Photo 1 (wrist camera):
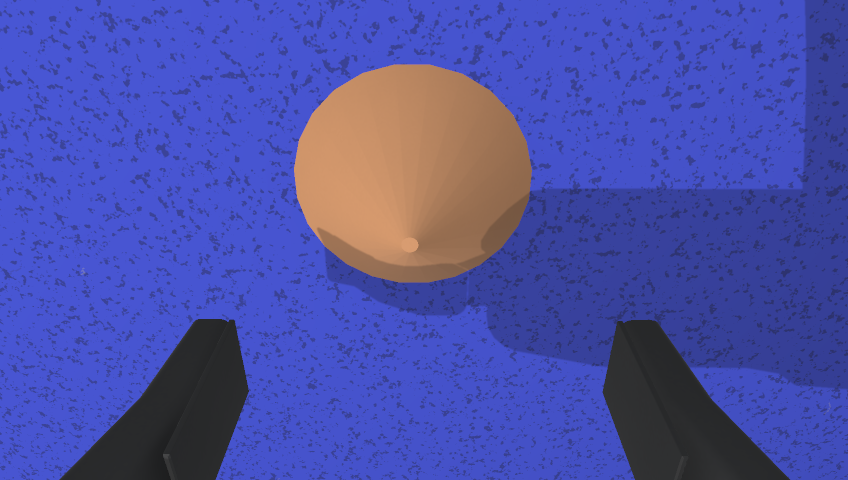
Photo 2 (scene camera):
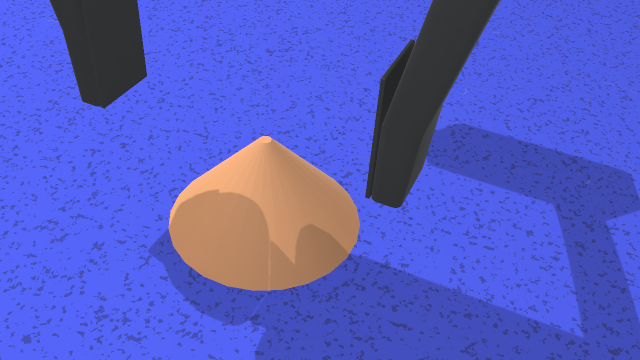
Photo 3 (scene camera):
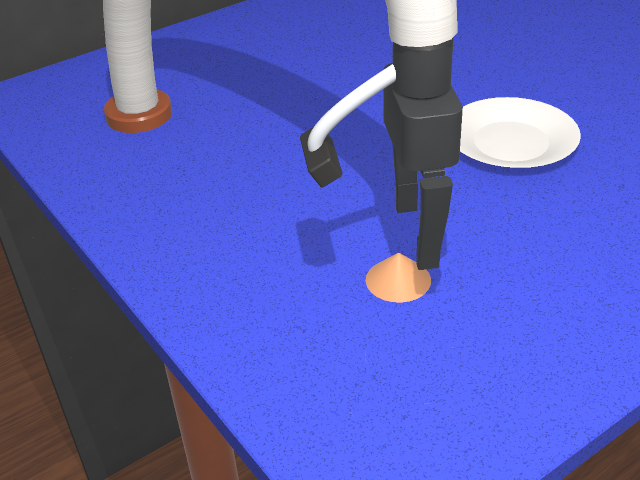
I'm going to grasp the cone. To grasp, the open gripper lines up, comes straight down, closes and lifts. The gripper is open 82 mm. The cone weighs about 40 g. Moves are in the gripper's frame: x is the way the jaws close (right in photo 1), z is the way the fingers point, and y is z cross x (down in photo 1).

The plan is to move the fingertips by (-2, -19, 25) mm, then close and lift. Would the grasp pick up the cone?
No.
